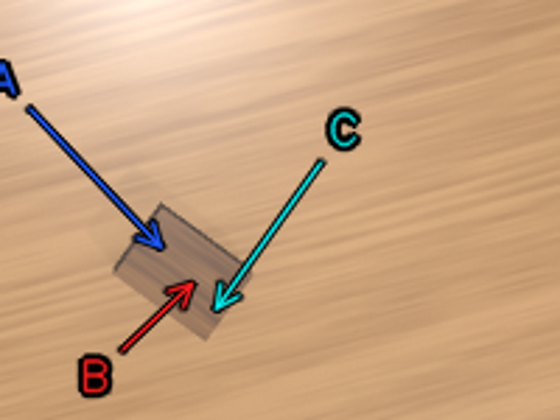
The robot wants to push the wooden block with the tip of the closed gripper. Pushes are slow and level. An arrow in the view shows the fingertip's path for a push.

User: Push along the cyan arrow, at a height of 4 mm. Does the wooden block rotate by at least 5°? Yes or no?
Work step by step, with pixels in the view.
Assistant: The push goes from [321, 162] to [216, 308].
In the view, it goes mostly down.
The center of mass is at [182, 270].
The push's line passes right of the center of mass.
Pushing down, right of the center of mass, turns it clockwise.
Answer: Yes
